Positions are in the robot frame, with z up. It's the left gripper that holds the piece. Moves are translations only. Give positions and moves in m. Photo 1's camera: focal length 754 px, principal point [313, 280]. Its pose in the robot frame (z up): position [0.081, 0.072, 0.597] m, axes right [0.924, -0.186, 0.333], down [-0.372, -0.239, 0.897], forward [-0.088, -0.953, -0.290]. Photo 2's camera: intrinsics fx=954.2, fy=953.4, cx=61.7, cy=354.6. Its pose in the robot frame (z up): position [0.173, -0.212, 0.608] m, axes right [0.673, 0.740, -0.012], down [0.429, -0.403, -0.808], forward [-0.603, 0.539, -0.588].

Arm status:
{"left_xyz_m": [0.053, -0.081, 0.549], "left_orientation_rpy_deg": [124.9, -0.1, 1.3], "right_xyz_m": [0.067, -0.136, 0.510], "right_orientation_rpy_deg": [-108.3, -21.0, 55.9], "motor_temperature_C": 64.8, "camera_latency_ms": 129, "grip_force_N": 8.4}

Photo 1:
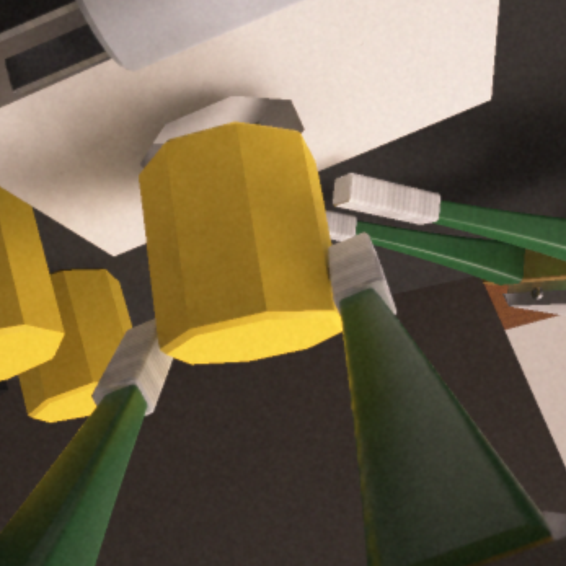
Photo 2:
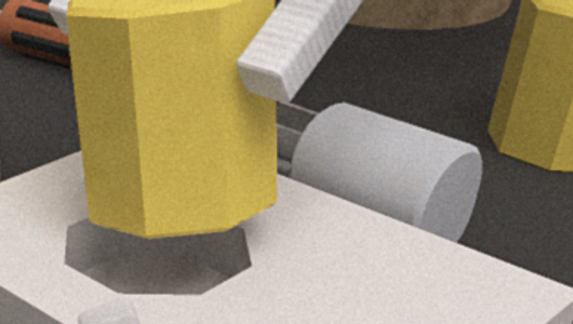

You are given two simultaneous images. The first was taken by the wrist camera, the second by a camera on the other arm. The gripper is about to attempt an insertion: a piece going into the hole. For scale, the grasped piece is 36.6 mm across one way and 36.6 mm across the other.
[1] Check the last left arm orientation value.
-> [124.9, -0.1, 1.3]
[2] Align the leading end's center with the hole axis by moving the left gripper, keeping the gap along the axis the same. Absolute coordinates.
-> [0.053, -0.087, 0.549]
